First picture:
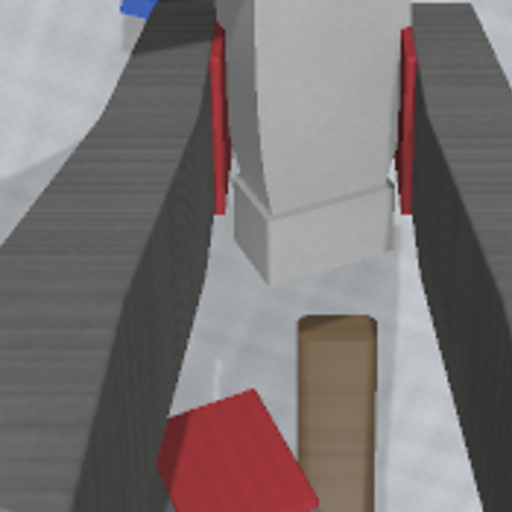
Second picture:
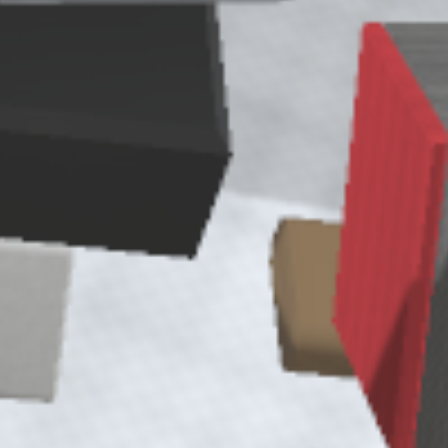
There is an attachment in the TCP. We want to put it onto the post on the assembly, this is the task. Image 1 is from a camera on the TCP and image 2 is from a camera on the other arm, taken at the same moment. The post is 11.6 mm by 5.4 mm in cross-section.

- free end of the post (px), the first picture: (337, 327)
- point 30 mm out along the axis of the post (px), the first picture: (338, 144)
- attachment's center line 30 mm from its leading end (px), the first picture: (313, 38)
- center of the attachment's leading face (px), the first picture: (313, 245)
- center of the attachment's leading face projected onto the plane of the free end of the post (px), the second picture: (305, 290)

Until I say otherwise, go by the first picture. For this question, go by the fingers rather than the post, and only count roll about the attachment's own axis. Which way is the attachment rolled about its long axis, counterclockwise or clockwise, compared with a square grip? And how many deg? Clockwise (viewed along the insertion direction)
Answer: counterclockwise, 26°
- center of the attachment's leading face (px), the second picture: (54, 263)
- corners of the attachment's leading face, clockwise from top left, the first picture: (232, 239), (352, 205), (395, 251), (269, 290)
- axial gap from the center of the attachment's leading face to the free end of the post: 17.7 mm
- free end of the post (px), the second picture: (283, 292)
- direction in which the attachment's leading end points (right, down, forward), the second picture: [1.00, 0.08, -0.02]

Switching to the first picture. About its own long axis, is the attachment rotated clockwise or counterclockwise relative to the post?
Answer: counterclockwise

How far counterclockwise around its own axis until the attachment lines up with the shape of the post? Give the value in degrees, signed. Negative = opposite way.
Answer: -26

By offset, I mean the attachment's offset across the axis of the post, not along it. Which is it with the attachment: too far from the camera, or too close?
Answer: Too close to the camera, 5.0 mm.

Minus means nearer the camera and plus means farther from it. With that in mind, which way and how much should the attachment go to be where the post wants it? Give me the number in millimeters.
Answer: +5.0 mm
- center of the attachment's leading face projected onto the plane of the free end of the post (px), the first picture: (313, 352)

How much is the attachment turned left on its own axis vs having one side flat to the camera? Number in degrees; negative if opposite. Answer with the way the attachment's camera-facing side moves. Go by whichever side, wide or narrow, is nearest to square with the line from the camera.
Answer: -26

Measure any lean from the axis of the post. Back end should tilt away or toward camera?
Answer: toward

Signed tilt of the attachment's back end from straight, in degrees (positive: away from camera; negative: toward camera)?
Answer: +2°

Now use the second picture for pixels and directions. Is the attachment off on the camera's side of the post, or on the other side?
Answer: the camera's side
